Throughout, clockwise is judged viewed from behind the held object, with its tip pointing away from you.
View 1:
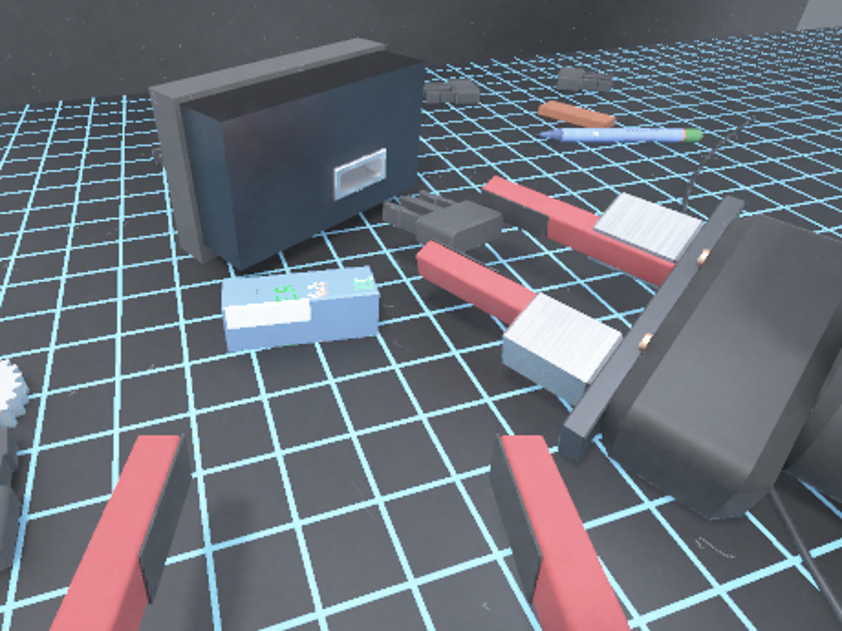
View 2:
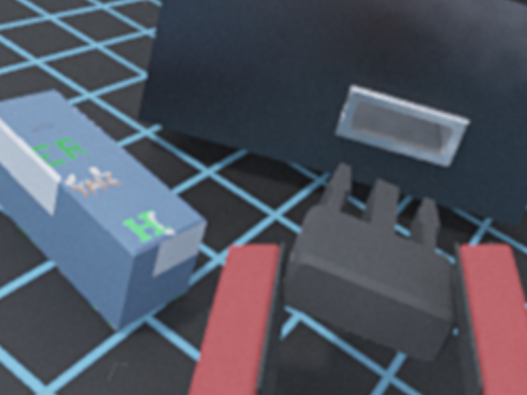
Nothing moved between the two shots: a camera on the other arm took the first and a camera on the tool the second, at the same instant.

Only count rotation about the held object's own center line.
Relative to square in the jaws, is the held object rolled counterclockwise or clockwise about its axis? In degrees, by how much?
Clockwise, 22°
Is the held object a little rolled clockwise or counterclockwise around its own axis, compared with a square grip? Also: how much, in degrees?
Clockwise, 22°
